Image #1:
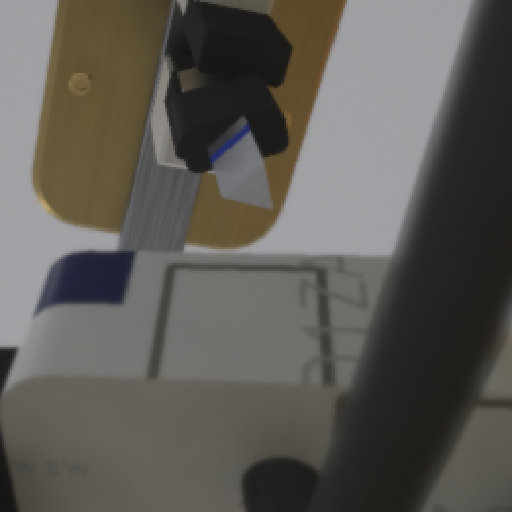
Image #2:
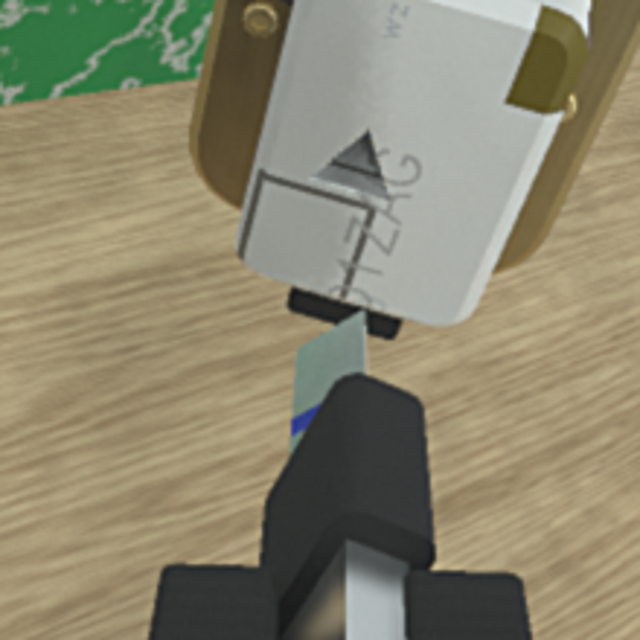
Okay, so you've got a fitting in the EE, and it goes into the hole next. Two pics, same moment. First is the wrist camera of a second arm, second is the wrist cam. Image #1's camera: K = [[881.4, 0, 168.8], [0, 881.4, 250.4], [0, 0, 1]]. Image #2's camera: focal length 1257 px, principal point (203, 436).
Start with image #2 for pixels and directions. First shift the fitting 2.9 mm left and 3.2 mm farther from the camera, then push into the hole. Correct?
No. Tilt the fitting's back end 6 degrees left and 10 degrees farther from the camera, pivoting on its tip. Twist it 11 degrees counterclockwise, as seen from its back end. Then make that move, and slide it straight in.
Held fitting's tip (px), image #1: (253, 190)
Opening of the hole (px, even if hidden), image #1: (281, 336)
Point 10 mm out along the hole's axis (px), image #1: (281, 275)
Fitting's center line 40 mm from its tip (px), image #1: (214, 90)
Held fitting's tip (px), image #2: (343, 344)
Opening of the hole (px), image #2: (355, 170)
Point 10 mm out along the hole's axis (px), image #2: (341, 223)
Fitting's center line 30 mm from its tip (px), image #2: (340, 575)
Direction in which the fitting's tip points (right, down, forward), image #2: [0.10, -0.58, 0.81]
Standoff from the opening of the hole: 31.9 mm
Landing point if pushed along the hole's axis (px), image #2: (389, 150)
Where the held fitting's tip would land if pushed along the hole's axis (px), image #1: (245, 356)

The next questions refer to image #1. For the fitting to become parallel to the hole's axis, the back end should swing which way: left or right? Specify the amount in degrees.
Right, 10 degrees

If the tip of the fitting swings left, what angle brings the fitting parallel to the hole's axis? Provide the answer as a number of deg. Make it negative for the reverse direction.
10
